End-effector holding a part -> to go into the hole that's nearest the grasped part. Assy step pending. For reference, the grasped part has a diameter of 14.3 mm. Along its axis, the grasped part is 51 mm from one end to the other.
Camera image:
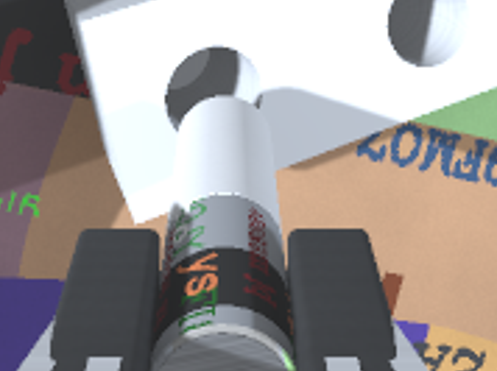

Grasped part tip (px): (224, 138)
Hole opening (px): (214, 96)
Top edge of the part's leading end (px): (224, 94)
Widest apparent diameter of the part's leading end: 93 px
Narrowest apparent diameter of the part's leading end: 85 px
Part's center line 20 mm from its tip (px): (224, 212)
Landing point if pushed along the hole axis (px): (208, 119)
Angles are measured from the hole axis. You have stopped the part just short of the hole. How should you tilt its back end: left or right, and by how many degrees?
Right, 16°
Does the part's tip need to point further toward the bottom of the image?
Yes
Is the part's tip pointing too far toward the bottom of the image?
No
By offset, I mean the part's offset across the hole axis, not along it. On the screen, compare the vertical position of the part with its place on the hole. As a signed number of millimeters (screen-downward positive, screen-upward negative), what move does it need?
-3.8 mm
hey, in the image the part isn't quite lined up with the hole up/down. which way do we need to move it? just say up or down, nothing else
up
